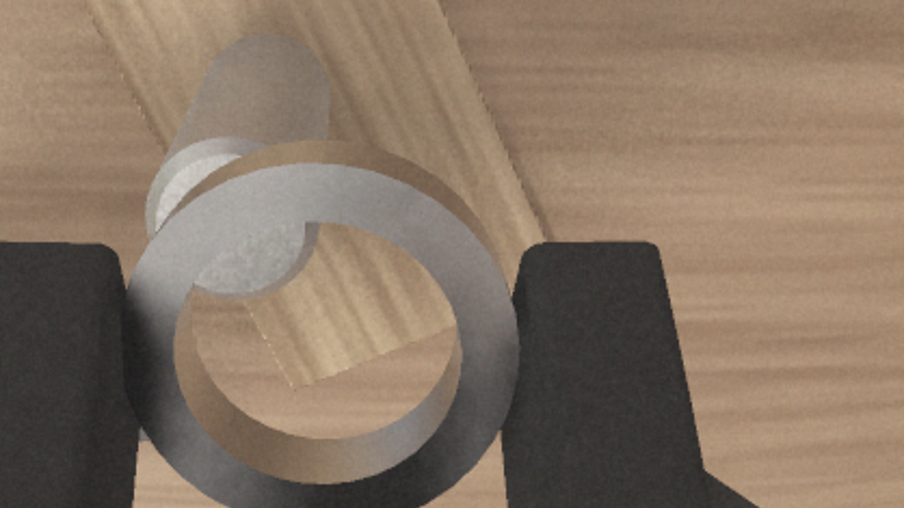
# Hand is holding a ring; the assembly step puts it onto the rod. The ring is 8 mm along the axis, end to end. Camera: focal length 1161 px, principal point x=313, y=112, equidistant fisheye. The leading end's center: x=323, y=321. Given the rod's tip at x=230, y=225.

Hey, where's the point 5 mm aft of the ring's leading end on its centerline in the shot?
x=319, y=344

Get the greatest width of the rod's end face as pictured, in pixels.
150 px

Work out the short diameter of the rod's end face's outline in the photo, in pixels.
137 px

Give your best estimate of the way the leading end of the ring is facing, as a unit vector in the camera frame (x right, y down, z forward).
[0.07, -0.20, 0.98]

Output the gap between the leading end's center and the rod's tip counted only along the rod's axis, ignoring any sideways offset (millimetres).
37.9 mm

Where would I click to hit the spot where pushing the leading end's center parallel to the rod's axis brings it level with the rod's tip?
x=332, y=173

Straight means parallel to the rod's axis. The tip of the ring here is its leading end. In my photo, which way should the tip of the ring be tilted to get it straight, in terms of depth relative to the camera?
Toward the camera

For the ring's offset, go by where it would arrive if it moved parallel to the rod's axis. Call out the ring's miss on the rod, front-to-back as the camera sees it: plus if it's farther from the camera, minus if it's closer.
-8.6 mm

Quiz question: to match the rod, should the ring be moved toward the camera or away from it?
Away from it

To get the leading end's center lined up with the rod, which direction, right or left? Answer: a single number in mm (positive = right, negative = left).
-10.6

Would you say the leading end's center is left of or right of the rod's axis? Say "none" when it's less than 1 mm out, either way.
right
